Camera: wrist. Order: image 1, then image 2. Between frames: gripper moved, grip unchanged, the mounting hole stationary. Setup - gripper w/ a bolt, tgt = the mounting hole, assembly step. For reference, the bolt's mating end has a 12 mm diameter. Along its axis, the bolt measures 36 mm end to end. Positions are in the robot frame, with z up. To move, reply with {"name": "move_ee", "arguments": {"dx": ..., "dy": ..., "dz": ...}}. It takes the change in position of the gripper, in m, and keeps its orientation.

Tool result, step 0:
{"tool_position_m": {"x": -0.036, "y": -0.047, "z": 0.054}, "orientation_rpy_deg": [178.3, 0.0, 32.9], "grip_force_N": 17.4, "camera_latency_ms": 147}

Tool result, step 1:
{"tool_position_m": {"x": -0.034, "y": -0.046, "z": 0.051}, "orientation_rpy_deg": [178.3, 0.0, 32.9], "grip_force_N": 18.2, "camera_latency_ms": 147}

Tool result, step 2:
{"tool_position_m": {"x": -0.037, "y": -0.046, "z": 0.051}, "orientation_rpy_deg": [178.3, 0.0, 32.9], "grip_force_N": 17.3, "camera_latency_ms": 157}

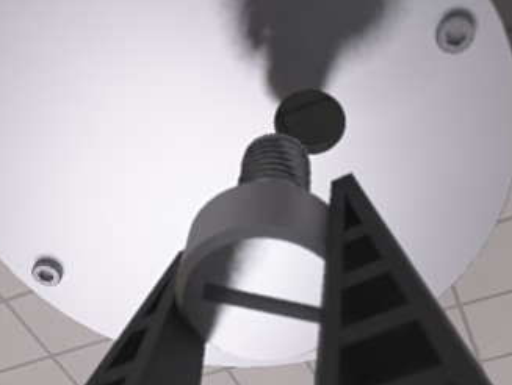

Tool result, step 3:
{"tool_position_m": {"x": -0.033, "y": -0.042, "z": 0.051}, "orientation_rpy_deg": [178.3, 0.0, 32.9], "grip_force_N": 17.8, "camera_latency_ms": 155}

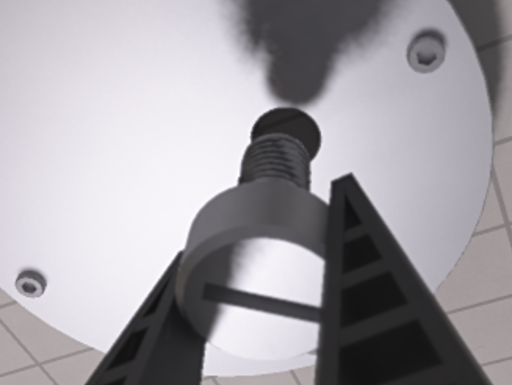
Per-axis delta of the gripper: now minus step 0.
{"x": 0.003, "y": 0.005, "z": -0.003}
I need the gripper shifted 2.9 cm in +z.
{"name": "move_ee", "arguments": {"dx": 0.000, "dy": 0.000, "dz": 0.029}}
